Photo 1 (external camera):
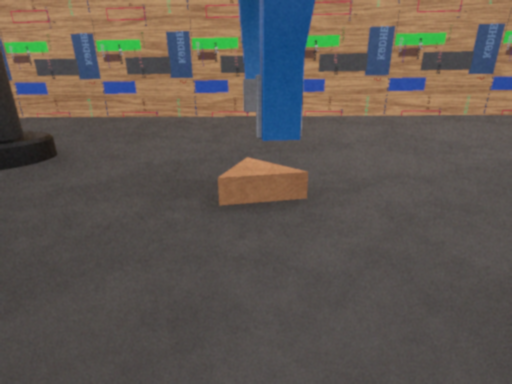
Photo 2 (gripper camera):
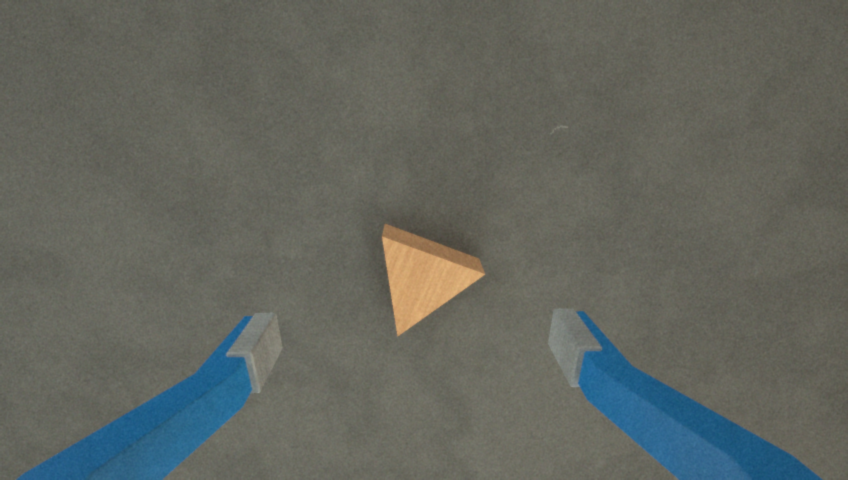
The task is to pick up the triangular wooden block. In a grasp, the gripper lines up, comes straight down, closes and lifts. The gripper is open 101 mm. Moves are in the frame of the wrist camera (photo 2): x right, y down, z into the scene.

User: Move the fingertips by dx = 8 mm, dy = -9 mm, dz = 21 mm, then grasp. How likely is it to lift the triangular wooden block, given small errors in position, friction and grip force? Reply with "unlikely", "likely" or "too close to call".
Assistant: unlikely

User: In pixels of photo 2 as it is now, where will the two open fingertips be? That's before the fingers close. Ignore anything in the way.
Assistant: (318, 297) and (551, 294)
